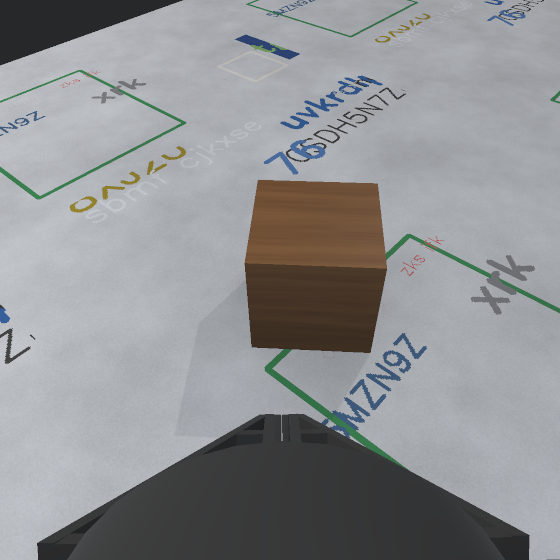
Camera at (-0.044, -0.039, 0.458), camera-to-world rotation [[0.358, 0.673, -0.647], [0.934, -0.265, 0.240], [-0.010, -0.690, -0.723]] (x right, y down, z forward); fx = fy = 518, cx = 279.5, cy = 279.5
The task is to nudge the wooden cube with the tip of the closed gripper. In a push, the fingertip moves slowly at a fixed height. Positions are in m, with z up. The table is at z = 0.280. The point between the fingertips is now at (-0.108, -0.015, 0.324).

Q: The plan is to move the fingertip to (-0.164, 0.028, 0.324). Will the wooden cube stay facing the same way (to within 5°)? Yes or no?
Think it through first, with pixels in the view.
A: The push goes from (281, 438) to (335, 265).
In the view, it goes mostly up.
The center of mass is at (314, 266). Projected to the push's height, it's at (315, 231).
The push's line passes right of the center of mass.
Pushing up, right of the center of mass, turns it counterclockwise.
Answer: No

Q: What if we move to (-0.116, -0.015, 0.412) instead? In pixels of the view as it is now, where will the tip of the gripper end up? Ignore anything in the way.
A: (261, 145)

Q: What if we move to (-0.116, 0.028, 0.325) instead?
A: (401, 365)

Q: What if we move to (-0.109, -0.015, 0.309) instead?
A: (281, 459)

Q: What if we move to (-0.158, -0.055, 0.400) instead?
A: (20, 131)
